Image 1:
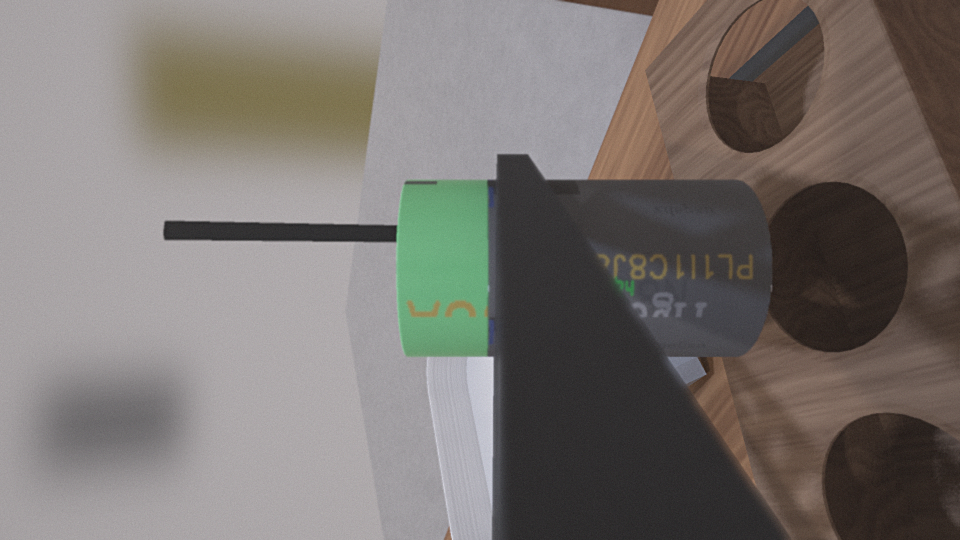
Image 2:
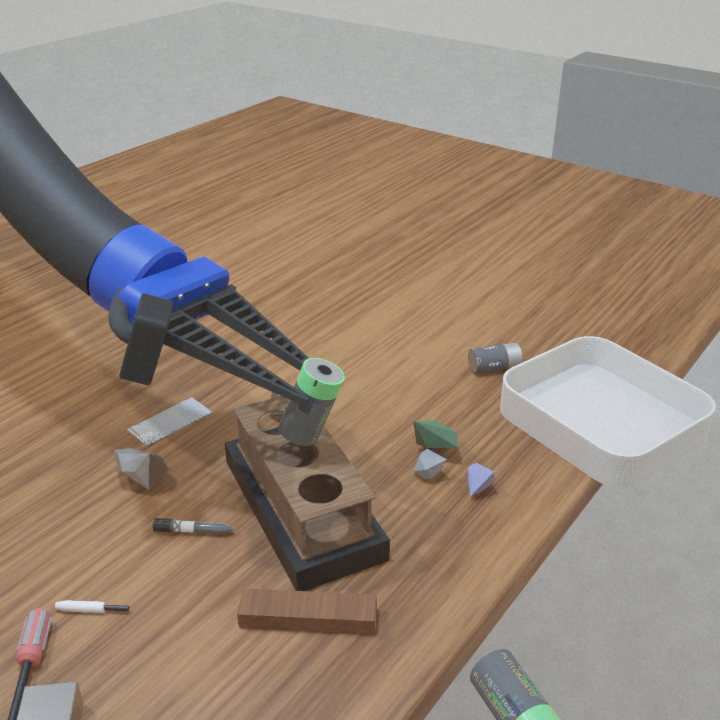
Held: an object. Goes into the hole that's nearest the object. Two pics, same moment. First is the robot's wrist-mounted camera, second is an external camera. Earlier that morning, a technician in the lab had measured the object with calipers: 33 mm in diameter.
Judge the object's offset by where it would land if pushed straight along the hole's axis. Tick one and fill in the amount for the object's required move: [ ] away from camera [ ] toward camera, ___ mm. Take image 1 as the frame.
Toward camera, 1 mm
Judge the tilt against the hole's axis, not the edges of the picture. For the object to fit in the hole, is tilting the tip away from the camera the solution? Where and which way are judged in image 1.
Yes
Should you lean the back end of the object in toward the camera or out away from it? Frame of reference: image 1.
toward
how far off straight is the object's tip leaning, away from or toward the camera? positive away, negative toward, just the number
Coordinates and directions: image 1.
-21°
